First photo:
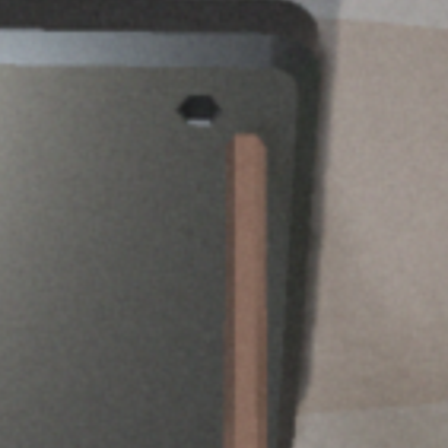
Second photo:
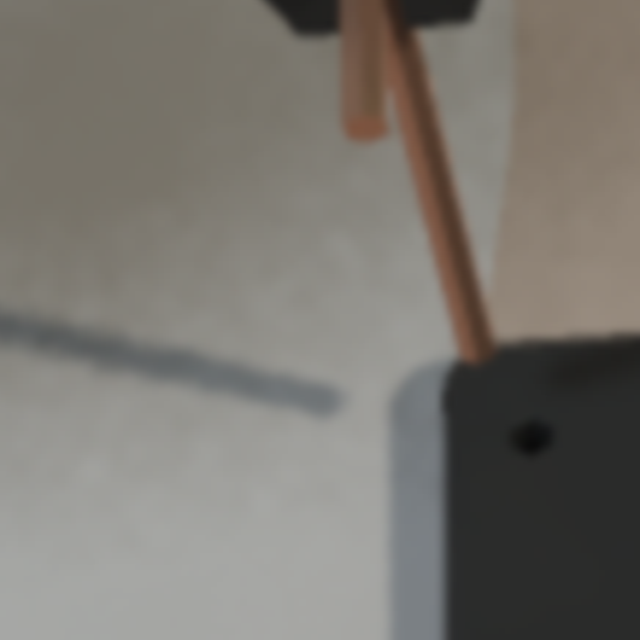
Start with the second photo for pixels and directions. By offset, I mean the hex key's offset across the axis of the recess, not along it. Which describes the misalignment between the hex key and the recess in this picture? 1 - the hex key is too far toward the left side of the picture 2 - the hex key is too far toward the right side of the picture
1
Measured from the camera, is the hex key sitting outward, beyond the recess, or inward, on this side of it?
Outward
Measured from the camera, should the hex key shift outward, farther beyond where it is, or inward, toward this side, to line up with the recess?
Inward
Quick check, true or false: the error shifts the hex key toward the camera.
False
